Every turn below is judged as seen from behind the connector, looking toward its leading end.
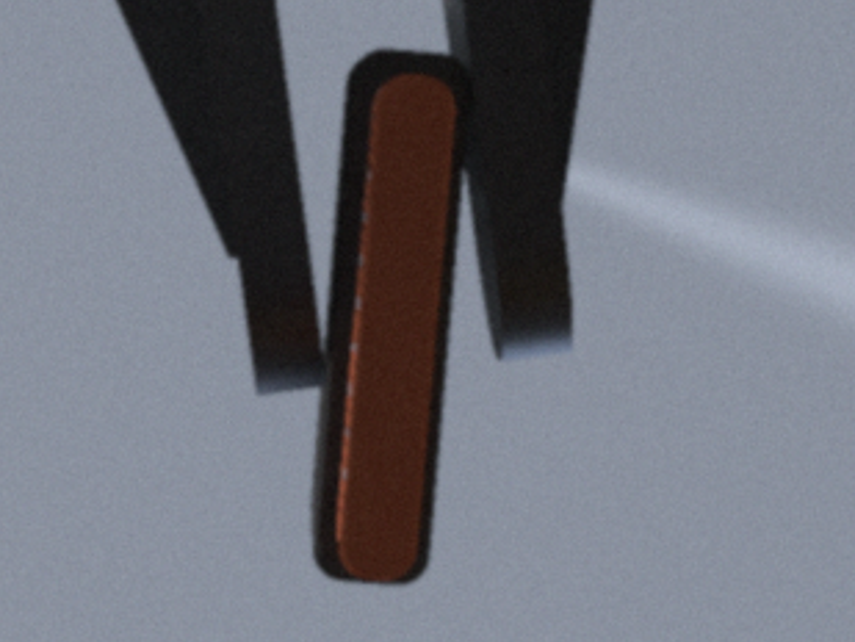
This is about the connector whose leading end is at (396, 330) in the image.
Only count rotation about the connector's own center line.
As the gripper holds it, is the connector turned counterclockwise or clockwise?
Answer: counterclockwise
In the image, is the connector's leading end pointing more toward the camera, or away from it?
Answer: toward
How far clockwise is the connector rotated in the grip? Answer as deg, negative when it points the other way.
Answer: -12.5
